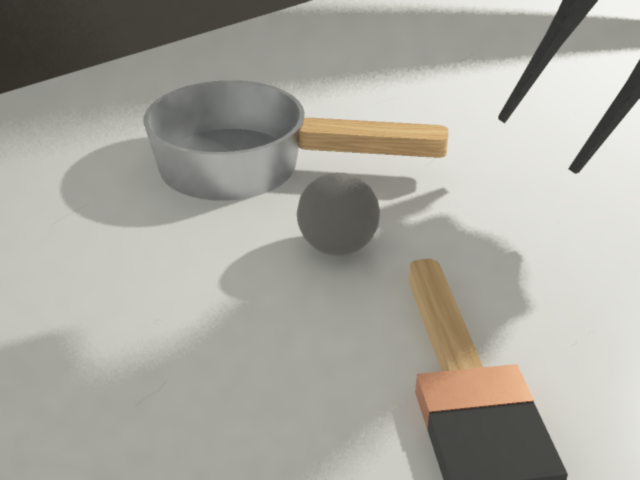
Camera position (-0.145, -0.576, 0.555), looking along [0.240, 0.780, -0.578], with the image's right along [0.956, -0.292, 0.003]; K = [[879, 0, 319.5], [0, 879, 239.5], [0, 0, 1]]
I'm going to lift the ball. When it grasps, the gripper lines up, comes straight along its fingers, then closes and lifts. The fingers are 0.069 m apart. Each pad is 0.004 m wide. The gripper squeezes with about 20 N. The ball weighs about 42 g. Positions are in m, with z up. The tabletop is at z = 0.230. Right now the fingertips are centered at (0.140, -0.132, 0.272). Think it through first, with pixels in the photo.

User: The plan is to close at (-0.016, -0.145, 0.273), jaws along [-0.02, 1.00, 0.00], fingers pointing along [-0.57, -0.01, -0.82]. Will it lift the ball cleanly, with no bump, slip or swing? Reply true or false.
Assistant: Open fingertips: (297, 161) and (332, 219)
Their height above the table: 0.043 m
Way in: clear.
The fingers overlap it by 0.009 m from their tips.
They meet a corner or a slope.
That's too steep for friction to hold.
Answer: false
